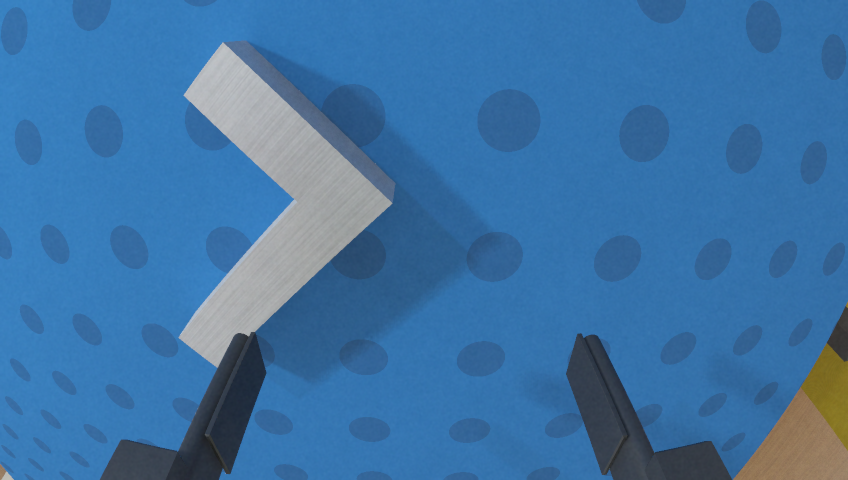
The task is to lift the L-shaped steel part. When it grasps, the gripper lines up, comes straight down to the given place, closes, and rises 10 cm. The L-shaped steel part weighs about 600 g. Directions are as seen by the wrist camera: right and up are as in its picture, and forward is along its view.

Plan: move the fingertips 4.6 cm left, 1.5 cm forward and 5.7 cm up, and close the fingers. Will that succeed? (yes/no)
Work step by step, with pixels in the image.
Open fingertips: (166, 185) and (427, 179)
Their height above the table: 1.4 cm
Way in: clear.
The fingers overlap it by 0.6 cm from their tips.
Width at the pads: 4.7 cm
Once gripped, the pads press on it about 20° from head-on.
Weight: about 600 g
Center of mass: (269, 224), 3.1 cm horizontally from the middle of where it's gripped
The pads can hold that.
Answer: yes

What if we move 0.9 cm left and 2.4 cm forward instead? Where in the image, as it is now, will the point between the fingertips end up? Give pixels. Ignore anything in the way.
(392, 340)

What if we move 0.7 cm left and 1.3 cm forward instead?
(395, 347)
